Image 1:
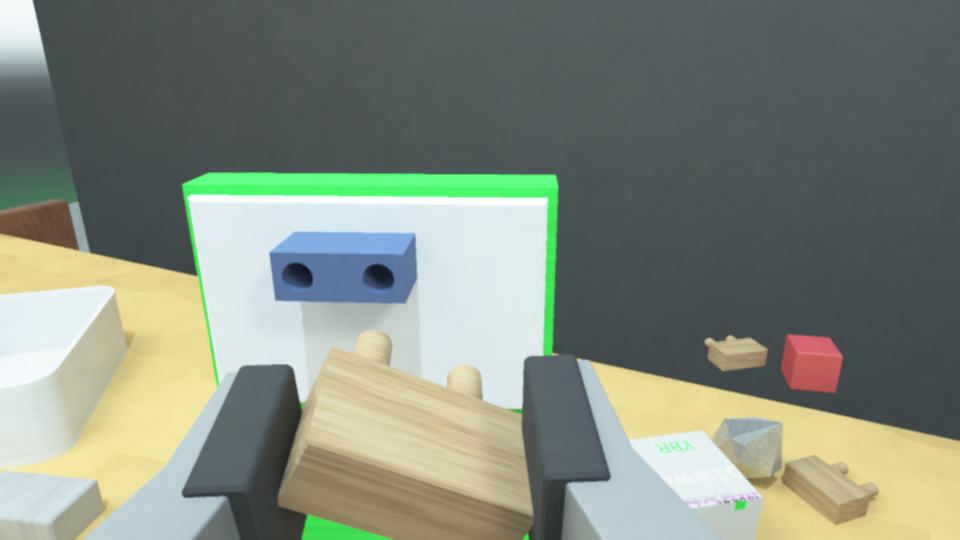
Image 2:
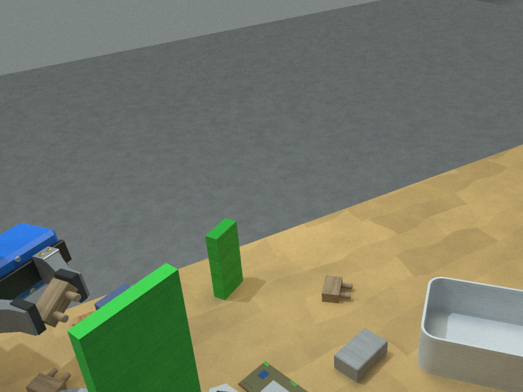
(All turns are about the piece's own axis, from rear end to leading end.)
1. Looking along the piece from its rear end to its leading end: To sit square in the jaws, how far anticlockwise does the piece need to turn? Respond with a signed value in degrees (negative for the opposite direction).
28

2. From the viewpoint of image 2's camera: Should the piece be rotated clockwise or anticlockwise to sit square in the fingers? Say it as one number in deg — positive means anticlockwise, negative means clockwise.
-28
